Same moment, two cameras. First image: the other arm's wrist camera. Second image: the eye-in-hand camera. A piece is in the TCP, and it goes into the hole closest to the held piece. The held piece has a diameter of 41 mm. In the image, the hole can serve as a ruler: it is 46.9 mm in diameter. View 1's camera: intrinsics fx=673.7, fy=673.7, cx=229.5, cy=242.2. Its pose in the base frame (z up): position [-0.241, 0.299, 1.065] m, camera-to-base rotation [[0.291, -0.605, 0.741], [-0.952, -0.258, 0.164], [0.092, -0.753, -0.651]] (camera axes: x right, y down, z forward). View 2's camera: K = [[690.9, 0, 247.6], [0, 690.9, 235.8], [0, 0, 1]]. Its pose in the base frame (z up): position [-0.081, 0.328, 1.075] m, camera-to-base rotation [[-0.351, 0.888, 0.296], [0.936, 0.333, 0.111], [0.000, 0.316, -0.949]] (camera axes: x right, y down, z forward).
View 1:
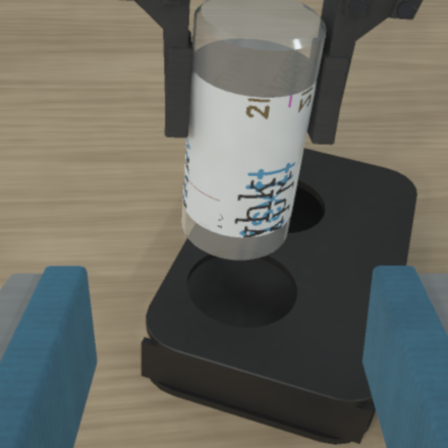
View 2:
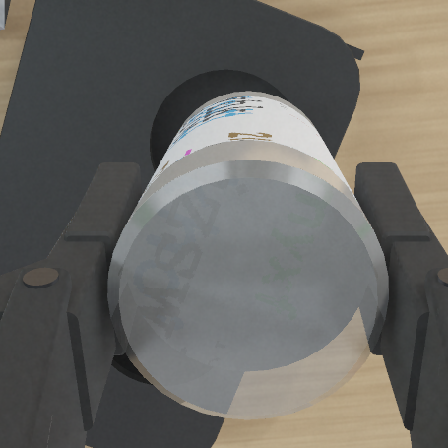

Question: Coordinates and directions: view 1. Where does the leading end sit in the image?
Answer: [234, 227]
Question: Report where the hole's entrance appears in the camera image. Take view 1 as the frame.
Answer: [242, 285]
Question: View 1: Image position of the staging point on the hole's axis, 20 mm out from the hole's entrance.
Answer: [247, 250]
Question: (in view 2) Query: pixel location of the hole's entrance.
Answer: [226, 148]
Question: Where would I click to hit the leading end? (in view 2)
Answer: [247, 170]
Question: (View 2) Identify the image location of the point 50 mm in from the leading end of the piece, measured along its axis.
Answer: [248, 228]
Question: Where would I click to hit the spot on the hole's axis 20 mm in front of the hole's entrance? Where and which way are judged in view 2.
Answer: [224, 162]
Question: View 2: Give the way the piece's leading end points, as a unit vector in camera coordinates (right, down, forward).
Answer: [0.00, -0.31, 0.95]
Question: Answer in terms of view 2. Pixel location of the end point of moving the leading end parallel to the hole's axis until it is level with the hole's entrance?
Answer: [247, 146]
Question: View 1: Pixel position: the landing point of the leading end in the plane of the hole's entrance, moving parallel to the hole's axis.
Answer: [227, 286]
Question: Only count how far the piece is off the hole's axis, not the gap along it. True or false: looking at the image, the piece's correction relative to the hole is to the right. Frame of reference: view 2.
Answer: False
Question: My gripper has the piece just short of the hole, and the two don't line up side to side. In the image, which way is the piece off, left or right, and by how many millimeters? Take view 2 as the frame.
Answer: Right, 7 mm
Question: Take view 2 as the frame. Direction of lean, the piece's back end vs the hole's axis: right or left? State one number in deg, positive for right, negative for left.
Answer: 0.0
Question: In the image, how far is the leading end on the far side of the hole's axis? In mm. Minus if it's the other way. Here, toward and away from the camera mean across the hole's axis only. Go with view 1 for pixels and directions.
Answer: -2
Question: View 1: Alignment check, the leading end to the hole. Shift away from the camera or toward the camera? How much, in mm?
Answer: away, 2 mm
